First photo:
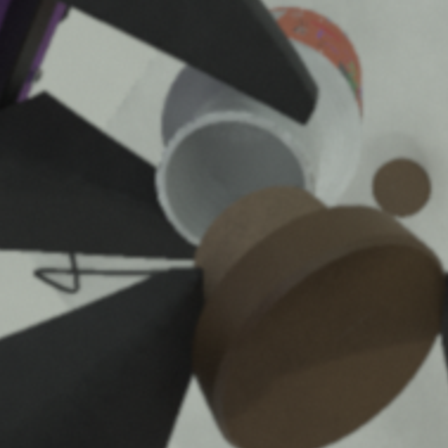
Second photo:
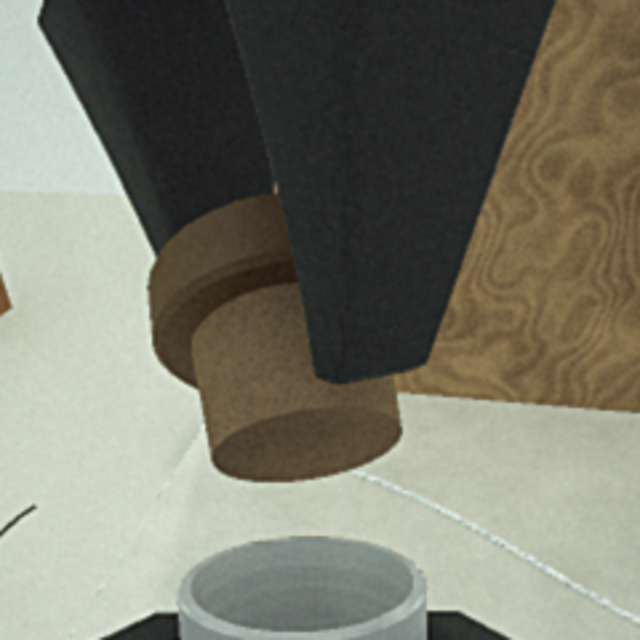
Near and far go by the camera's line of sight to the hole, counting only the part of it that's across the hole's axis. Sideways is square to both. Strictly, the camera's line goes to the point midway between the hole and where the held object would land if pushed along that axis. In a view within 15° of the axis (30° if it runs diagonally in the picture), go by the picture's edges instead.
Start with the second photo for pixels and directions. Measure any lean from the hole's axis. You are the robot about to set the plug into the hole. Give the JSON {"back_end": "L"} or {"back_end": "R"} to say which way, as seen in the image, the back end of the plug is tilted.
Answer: {"back_end": "L"}

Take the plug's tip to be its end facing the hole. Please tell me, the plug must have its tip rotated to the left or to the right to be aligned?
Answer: To the left.

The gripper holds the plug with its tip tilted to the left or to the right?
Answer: The tip is tilted to the right.

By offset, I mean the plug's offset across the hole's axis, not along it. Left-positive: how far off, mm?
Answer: -1.2 mm

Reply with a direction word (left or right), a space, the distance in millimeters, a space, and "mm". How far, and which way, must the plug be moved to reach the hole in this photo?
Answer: left 1.2 mm

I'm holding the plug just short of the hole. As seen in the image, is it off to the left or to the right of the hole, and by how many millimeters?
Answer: To the right, 1.2 mm

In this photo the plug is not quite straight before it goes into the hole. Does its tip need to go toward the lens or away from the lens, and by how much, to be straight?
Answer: Away from the lens, 34°

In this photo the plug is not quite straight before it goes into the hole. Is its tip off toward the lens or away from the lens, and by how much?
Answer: Toward the lens, 34°

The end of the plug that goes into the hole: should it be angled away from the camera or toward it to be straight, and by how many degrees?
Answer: Away from the camera, 34°

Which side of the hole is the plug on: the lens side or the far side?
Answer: the far side
